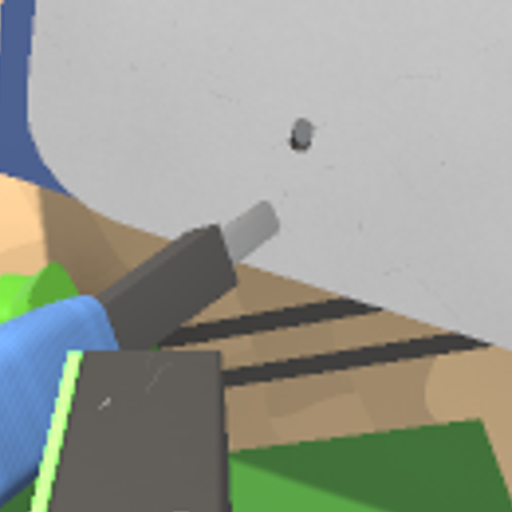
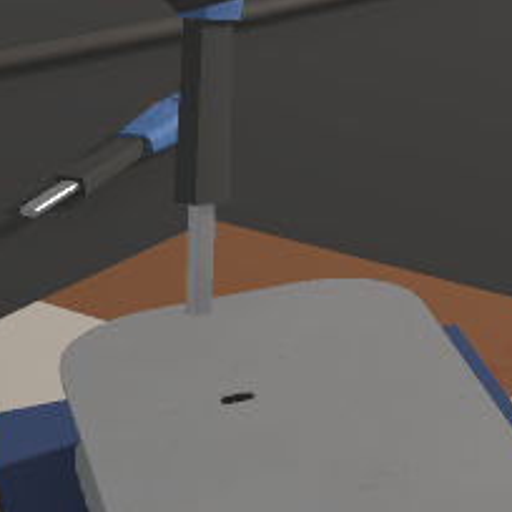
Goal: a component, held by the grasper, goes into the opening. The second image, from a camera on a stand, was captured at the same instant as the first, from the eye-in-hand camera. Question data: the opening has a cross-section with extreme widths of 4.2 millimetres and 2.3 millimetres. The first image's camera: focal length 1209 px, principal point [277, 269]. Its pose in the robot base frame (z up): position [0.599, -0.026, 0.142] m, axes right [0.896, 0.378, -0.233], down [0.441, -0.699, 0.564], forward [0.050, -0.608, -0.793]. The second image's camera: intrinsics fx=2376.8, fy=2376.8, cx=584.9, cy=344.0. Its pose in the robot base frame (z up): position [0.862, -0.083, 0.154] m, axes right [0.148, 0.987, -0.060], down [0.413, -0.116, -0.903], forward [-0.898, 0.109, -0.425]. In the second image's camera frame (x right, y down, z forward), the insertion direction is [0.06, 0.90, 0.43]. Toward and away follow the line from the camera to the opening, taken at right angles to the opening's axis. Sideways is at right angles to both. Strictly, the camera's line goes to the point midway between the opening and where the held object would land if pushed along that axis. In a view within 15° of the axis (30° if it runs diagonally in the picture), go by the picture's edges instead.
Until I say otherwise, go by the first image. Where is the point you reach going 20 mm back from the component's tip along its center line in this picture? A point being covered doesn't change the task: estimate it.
[179, 281]
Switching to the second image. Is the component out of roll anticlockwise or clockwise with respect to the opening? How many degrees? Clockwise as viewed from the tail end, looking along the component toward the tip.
38 degrees anticlockwise
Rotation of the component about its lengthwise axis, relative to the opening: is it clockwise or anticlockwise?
Anticlockwise
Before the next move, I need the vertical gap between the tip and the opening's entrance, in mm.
12
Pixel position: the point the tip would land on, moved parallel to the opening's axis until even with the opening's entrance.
[210, 403]
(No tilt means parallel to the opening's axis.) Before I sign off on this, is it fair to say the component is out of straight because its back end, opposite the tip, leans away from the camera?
Yes
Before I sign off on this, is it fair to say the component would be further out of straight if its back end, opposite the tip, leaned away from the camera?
Yes
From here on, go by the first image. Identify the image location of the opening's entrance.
[301, 135]
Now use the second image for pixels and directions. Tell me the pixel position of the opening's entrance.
[237, 398]
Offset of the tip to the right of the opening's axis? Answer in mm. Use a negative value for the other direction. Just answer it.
-3
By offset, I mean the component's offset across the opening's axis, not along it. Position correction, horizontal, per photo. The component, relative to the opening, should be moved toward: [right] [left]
Right
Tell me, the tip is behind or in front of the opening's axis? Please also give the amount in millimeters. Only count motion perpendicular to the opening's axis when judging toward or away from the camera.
0 mm
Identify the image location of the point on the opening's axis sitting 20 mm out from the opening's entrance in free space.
[216, 245]
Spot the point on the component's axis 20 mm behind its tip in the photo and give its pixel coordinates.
[203, 144]
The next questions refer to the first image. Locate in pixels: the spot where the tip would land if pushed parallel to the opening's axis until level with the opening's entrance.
[294, 160]
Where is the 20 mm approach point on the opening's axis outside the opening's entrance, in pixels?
[256, 235]
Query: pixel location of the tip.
[268, 217]
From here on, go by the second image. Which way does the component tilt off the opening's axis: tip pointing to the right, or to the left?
Left
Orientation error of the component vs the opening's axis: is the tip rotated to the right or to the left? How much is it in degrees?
10 degrees left
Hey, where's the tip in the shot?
[198, 313]
